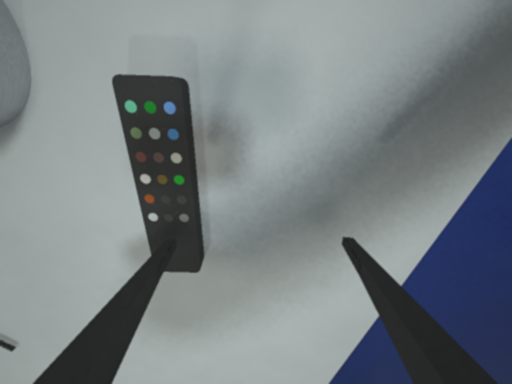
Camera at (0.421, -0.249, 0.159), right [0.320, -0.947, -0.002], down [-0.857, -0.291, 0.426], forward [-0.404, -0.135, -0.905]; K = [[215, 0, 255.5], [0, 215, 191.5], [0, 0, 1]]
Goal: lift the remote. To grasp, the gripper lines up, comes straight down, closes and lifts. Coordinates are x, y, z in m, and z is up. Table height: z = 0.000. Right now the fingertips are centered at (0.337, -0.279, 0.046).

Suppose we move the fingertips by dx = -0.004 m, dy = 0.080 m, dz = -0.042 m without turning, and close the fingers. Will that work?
Yes

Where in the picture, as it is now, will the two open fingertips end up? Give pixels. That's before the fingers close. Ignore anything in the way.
(92, 186) and (228, 184)

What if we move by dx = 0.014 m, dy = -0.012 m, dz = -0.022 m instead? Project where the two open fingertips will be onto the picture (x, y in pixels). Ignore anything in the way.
(206, 212) and (354, 210)

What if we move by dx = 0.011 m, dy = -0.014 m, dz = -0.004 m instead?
(201, 231) and (366, 229)
